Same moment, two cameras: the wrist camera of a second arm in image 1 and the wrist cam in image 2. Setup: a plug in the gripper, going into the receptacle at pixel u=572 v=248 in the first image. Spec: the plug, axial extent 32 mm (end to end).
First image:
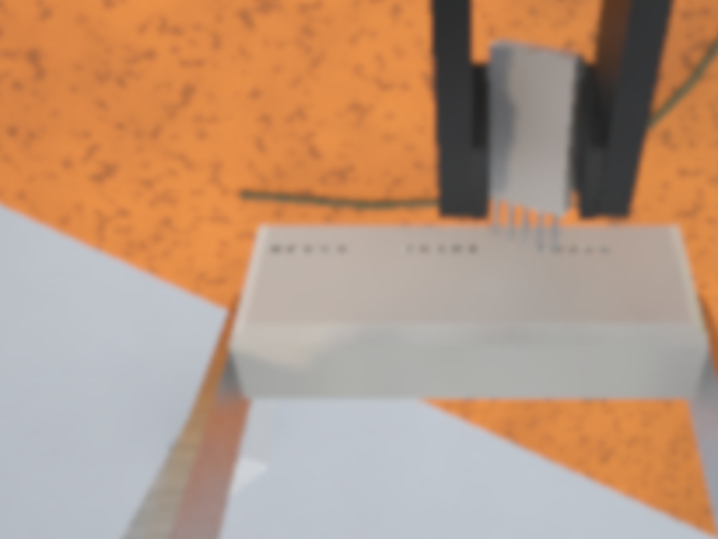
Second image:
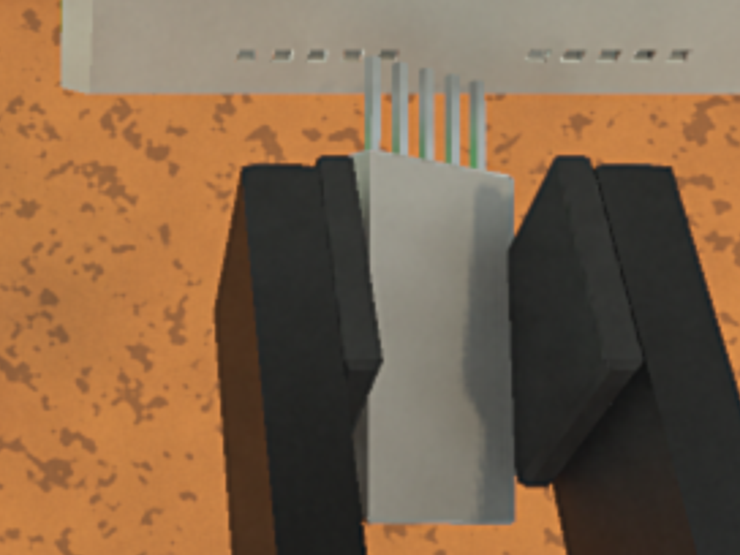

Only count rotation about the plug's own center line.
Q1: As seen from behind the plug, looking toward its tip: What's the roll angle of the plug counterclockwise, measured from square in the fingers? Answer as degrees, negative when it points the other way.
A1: -29
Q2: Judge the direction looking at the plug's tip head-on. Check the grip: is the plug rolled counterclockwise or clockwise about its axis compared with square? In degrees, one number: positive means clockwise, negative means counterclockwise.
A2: -29
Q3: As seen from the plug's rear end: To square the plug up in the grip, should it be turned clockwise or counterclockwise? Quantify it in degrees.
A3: 29° counterclockwise
